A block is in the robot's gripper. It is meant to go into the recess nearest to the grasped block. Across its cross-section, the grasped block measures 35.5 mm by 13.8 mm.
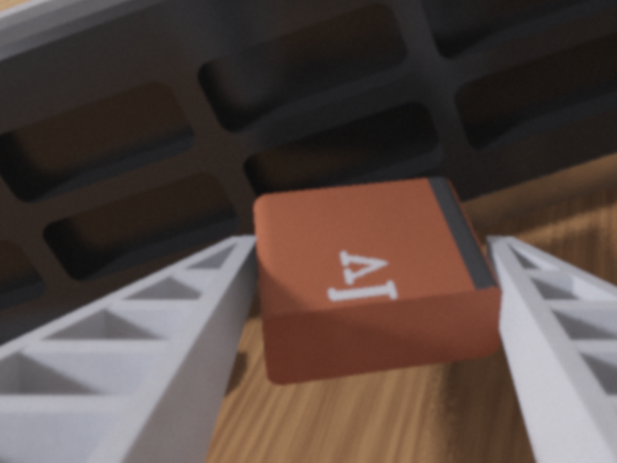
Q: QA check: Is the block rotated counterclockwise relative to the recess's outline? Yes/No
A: No
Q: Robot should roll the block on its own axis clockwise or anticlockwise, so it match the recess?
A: anticlockwise
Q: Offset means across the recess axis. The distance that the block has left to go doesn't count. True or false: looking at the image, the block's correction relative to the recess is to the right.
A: False
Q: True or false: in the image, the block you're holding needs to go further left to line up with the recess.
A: True
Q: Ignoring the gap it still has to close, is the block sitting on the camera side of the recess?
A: No
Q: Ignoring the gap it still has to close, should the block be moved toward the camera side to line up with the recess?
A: Yes
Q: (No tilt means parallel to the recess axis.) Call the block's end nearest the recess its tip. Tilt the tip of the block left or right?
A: Right
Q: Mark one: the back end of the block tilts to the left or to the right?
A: right
